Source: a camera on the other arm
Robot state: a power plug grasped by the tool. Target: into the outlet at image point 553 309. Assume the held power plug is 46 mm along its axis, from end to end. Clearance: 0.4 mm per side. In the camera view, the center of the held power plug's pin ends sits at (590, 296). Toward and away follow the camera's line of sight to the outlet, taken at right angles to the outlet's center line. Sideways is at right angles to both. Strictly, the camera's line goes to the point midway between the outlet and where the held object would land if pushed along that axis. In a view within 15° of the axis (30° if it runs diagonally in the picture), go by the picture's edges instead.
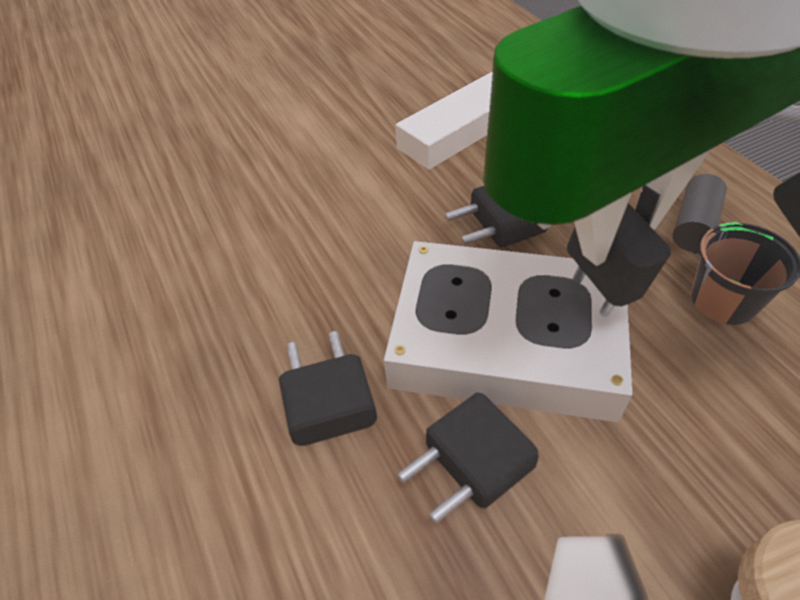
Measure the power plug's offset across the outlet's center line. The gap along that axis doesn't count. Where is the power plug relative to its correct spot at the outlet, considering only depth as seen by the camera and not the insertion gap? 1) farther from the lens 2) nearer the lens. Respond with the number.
1
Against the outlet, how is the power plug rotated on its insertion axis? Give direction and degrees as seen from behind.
Anticlockwise 38°
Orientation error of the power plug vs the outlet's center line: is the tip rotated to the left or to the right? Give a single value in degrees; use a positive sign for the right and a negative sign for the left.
-6
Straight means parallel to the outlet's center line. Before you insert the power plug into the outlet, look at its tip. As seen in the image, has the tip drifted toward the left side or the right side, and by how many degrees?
The left side, 6 degrees
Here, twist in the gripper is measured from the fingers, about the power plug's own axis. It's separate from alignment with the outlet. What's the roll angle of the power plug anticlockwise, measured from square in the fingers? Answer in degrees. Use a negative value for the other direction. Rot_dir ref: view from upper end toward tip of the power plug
-7
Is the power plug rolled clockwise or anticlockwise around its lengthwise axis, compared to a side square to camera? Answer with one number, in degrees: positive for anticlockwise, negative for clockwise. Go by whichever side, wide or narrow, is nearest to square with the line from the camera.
-32
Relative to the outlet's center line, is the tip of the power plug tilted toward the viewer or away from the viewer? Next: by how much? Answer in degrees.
4° away
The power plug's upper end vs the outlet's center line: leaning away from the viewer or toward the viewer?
Toward
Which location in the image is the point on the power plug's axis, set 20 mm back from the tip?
(605, 268)
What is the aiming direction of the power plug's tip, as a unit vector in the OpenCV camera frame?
[-0.03, 0.55, 0.83]
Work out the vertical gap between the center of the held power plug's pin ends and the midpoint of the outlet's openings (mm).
2.3
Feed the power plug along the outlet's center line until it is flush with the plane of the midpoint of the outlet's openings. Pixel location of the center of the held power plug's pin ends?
(589, 299)
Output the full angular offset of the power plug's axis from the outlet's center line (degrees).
7
